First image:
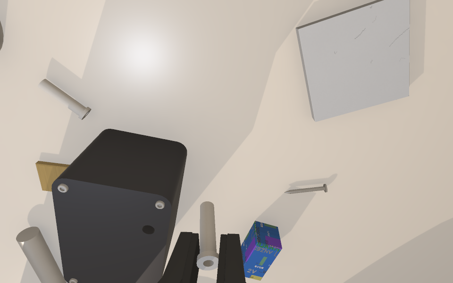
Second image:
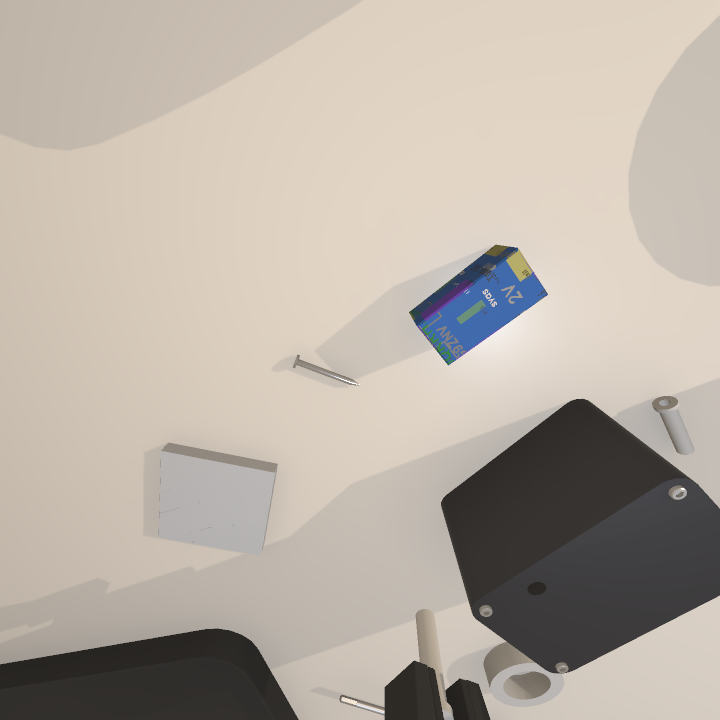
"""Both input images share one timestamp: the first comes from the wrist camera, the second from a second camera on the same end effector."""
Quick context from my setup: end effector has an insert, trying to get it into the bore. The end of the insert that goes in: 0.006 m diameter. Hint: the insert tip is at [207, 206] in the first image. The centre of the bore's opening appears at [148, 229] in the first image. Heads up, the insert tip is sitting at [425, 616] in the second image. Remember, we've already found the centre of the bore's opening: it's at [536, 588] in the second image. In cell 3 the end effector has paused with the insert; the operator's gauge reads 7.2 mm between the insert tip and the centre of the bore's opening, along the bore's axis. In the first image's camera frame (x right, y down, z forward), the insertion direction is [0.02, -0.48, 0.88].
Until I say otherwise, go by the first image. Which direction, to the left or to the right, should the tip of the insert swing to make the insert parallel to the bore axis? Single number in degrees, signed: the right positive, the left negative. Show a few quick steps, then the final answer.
Tip at [207, 206]
20 mm back along its center line: [208, 246]
If it were straight, that would be at [202, 245]
The difference has a component of 5.7 px to the right
At about 2.73 px/mm, that's 5.7 / 2.73 = 2.1 mm
Its back end leans asin(2.1 / 20) = 6° that way, so its tip points to the left
So: 6
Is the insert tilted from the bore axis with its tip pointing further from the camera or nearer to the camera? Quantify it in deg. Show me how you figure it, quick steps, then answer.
Tip at [207, 206]
20 mm back along its center line: [208, 246]
If it were straight, that would be at [202, 245]
The difference has a component of 0.4 px further from the camera
At about 1.91 px/mm, that's 0.4 / 1.91 = 0.2 mm
Its back end leans asin(0.2 / 20) = 1° that way, so its tip points nearer to the camera
So: 1° nearer
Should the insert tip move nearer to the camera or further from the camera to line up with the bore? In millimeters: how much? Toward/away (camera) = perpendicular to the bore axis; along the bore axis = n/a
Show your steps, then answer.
The first image: tip at [207, 206], bore at [148, 229]
The second image: tip at [425, 616], bore at [536, 588]
Let g be the gap along the axis, d the offset away from the first image's camera, and s the offset to the right in the first image
s ≈ 23.4 mm
In the first image it looks -15.2 mm out along the axis: 0.77 g + 0.64 d - 0.07 s = -15.2
In the second image it looks -35.2 mm across the axis (right is positive): 0.96 d - 0.27 s = -35.2
Solving: g = 7.4 mm, d = -30.1 mm
So: 30.1 mm further
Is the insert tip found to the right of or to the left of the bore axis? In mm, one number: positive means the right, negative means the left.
23.4
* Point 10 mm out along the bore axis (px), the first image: [142, 246]
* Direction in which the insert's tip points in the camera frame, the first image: [-0.08, -0.52, 0.85]
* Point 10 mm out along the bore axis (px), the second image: [552, 619]
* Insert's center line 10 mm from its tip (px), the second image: [428, 649]
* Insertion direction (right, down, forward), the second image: [0.02, -0.36, 0.93]
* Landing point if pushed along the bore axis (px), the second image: [421, 594]
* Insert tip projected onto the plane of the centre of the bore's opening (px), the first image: [208, 195]
